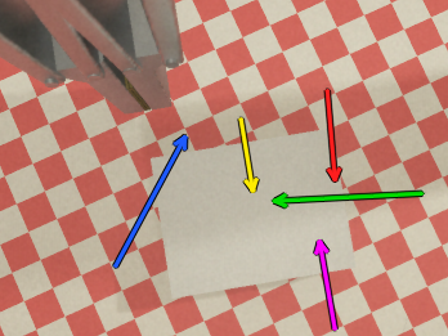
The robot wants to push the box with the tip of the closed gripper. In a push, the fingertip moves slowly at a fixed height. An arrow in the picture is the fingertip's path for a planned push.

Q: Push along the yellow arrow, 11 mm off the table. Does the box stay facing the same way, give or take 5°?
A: Yes.
